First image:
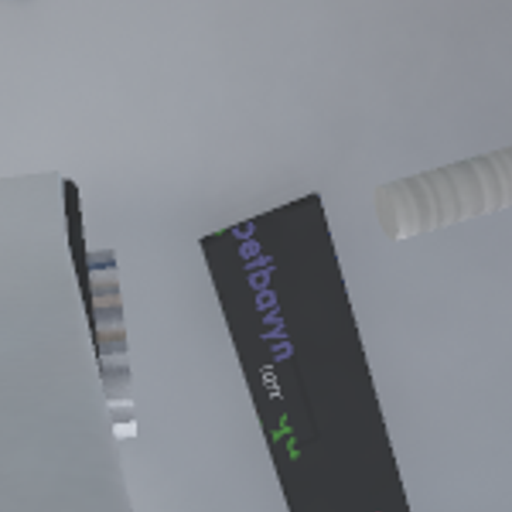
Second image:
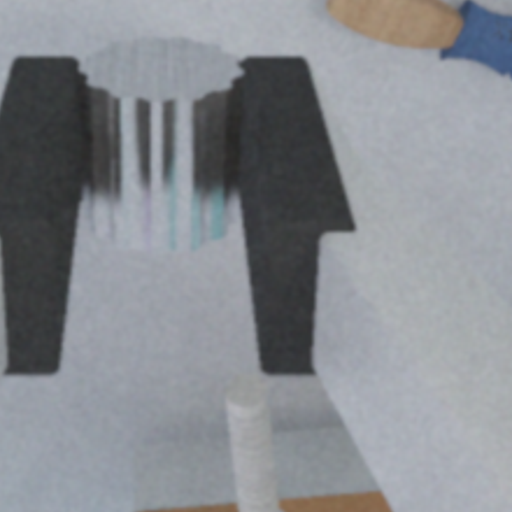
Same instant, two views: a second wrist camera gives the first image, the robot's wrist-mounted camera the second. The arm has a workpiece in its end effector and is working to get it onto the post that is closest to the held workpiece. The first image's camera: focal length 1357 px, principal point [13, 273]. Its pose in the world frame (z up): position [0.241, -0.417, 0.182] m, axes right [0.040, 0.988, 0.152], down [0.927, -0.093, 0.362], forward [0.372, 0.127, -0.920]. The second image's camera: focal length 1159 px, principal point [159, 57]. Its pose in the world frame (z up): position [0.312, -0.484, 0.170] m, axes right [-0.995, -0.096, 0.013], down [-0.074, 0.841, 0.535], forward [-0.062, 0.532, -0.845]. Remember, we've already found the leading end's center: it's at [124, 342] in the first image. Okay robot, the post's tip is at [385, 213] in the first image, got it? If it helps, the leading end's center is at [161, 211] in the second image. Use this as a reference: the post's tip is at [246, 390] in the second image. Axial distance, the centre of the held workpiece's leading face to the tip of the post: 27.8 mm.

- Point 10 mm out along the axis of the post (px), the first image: [291, 241]
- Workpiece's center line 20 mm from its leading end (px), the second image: [161, 68]
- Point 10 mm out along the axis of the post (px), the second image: [240, 338]
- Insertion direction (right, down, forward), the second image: [0.11, 0.84, 0.53]
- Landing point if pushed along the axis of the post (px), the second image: [183, 363]
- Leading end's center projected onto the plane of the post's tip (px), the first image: [374, 267]
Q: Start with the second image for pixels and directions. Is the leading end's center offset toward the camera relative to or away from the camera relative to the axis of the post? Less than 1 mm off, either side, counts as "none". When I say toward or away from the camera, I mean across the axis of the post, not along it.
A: Away
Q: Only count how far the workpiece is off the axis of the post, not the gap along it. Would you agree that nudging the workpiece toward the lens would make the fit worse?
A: No
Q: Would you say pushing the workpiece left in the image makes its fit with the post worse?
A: Yes
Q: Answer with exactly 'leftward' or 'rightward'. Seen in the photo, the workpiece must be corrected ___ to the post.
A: rightward
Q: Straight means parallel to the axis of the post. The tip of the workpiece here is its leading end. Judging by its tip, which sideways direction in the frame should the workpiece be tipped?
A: Right
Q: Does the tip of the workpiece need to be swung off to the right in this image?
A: Yes.
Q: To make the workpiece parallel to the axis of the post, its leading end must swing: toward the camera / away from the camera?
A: Away
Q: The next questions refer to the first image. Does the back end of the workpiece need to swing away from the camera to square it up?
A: No
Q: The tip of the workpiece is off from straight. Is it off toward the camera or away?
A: toward
